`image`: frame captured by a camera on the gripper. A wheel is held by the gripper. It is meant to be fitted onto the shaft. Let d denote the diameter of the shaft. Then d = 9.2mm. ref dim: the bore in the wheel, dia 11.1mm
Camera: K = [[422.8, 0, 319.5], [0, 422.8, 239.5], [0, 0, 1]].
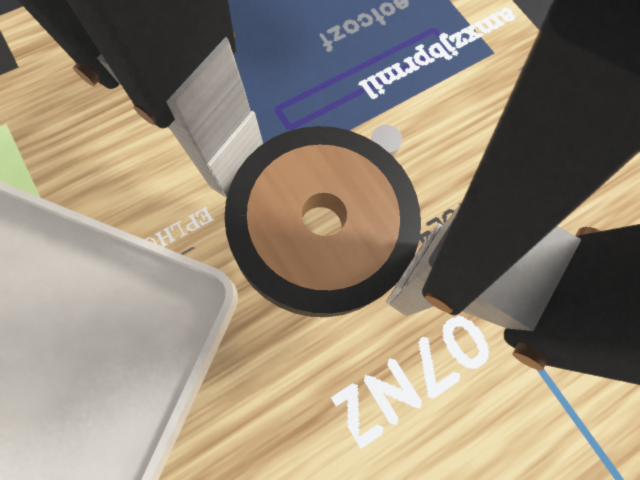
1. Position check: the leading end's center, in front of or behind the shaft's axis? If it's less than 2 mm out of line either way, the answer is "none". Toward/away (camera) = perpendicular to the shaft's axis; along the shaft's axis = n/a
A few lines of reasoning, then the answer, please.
Leading end at [320, 226], shaft at [386, 138]
Gap along the axis ≈ 2.8 mm
Pushed straight on, it lands at [320, 230]
Its miss has a component of 105.4 px toward the viewer
Scale that way ≈ 3.21 px/mm
Offset = 105.4 / 3.21 = 32.8 mm
=> in front
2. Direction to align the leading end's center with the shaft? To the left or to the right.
right
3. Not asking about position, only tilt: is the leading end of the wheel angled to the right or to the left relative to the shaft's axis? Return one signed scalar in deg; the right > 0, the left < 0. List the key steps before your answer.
Leading end at [320, 226]
10 mm back along its center line: [324, 214]
If it were straight, that would be at [322, 213]
The difference has a component of 2.1 px to the right
At about 4.07 px/mm, that's 2.1 / 4.07 = 0.5 mm
Its back end leans asin(0.5 / 10) = 3° that way, so its leading end points to the left
=> -3
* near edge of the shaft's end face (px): [383, 151]
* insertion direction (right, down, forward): [-0.03, 0.29, 0.96]
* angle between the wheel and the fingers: 6°
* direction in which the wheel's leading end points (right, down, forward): [-0.08, 0.27, 0.96]
